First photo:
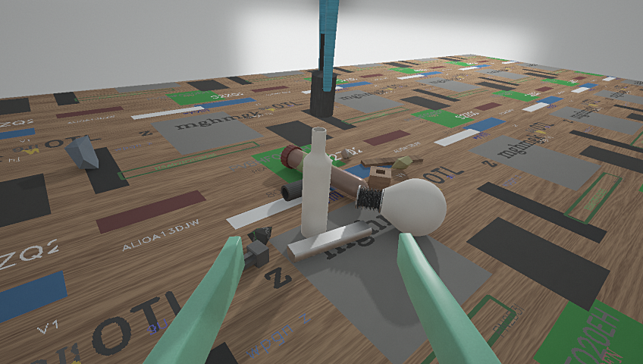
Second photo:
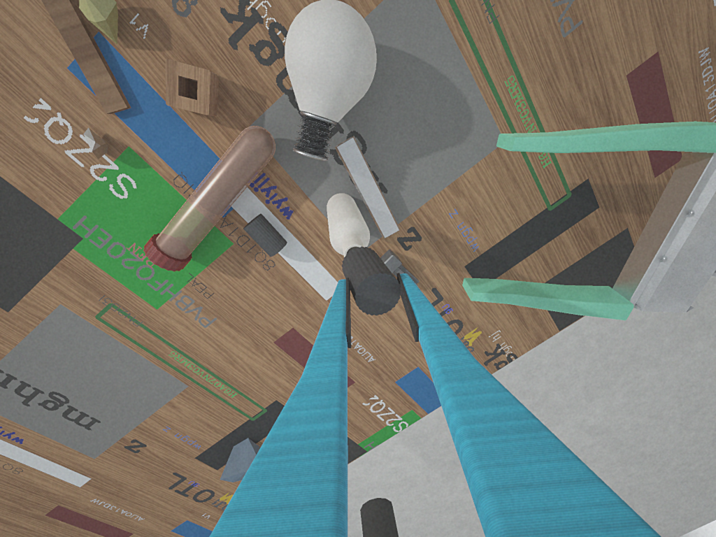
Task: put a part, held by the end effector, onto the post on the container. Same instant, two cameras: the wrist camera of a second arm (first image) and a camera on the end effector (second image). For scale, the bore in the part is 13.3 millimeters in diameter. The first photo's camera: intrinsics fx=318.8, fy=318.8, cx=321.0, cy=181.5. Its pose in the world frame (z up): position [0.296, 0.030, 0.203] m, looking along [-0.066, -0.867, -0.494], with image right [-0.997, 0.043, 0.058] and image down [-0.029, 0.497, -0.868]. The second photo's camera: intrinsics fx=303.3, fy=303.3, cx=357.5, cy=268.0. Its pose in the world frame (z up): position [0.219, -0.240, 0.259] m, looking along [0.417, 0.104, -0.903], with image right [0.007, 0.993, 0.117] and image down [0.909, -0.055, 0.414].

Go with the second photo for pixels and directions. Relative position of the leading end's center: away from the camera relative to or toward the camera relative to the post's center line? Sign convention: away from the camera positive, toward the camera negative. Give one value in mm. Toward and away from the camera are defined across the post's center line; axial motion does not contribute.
-0.4
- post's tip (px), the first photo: [319, 129]
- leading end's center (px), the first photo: [321, 113]
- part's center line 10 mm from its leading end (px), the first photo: [322, 101]
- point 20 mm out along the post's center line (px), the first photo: [320, 106]
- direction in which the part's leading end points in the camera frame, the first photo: [-0.07, 0.81, 0.58]
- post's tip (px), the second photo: [355, 255]
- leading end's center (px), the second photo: [361, 264]
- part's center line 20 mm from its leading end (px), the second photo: [371, 282]
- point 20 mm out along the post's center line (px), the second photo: [359, 270]
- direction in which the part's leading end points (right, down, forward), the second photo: [-0.21, -0.39, 0.89]
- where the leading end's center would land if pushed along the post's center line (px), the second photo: [357, 253]
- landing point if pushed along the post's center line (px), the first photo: [320, 130]
